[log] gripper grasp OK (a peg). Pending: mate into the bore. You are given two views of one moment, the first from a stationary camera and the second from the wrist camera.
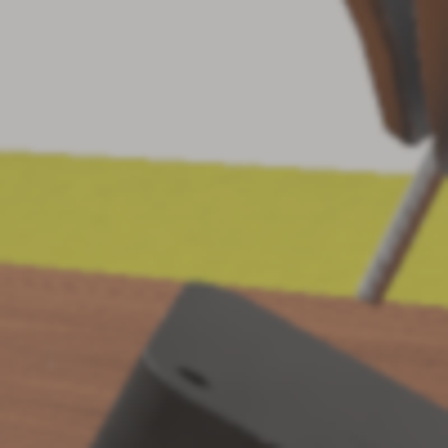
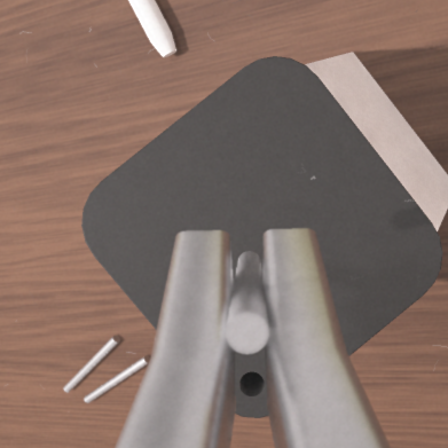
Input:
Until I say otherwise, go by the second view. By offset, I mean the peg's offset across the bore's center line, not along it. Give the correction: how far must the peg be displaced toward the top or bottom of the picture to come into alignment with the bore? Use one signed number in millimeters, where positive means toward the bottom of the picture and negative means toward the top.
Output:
+27 mm

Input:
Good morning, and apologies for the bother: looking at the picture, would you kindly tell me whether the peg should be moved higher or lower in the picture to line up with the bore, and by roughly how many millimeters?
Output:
Lower, by 27 mm

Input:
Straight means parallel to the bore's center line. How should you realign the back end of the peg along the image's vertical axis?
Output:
Tilt it up

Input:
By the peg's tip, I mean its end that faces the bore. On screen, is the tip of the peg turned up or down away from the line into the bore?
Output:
up
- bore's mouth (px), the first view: [194, 378]
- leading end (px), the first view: [368, 299]
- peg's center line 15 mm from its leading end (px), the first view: [414, 208]
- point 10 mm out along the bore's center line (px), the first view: [229, 316]
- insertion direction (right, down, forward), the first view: [-0.47, 0.85, 0.25]
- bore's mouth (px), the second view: [251, 384]
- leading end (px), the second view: [249, 262]
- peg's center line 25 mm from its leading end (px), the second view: [248, 285]
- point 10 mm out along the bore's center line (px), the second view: [252, 396]
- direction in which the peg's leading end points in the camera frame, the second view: [-0.08, -0.14, 0.99]
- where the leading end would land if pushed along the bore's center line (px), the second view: [249, 259]
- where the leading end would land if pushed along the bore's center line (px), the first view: [312, 395]
